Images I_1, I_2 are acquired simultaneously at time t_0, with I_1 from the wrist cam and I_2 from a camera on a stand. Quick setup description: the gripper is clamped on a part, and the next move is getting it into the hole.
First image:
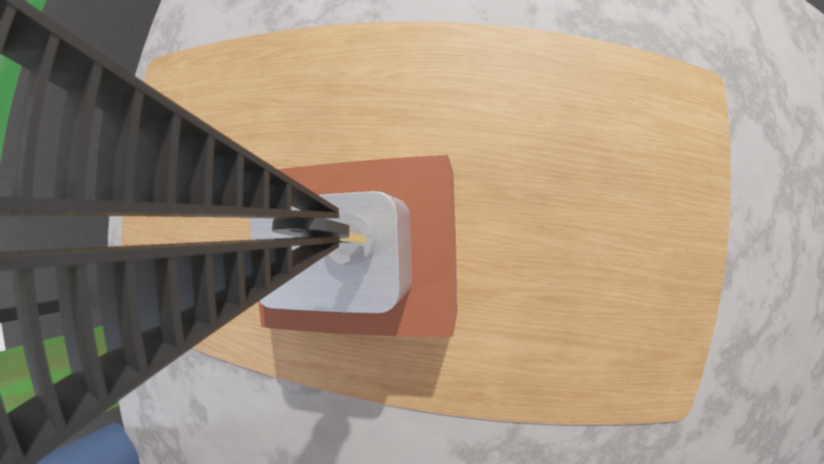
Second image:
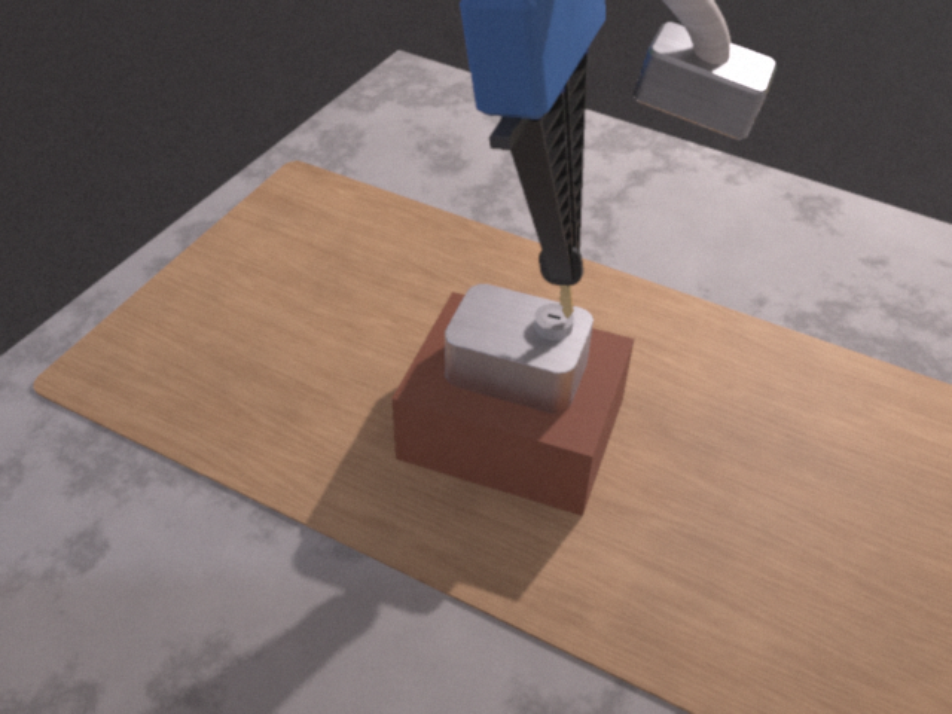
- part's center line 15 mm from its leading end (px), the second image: (564, 291)
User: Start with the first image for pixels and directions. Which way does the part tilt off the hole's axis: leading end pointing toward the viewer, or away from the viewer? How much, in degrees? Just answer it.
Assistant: 14° toward
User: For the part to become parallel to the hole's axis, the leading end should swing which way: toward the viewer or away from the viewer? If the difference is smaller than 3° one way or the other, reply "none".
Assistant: away
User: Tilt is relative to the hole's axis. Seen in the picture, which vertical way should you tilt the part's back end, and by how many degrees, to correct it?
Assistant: Down, 10°
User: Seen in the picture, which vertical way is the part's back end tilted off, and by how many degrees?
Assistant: Up, 10°
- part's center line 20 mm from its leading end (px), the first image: (330, 233)
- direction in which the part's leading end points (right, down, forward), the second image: [0.16, 0.84, 0.52]
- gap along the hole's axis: 3 mm
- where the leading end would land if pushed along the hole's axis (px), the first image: (364, 240)
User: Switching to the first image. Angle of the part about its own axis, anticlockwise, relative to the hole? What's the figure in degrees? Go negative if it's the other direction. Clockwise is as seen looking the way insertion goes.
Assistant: -1
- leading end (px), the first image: (362, 240)
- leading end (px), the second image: (567, 316)
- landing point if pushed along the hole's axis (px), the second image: (567, 320)
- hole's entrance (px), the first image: (347, 239)
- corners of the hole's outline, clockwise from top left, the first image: (338, 236), (355, 235), (355, 242), (339, 242)
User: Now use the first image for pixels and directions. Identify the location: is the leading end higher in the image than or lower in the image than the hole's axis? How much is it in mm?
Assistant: 1 mm lower
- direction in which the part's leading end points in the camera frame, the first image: [0.40, 0.14, 0.90]
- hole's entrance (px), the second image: (554, 316)
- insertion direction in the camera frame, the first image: [0.17, -0.01, 0.99]
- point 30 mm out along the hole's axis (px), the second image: (558, 272)
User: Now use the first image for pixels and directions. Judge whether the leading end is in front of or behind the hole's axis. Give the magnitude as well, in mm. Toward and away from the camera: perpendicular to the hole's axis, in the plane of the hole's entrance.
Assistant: 7 mm in front
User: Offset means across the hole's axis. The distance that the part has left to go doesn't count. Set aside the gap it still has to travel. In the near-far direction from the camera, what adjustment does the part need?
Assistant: Move it farther from the camera.
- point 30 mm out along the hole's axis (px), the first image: (314, 242)
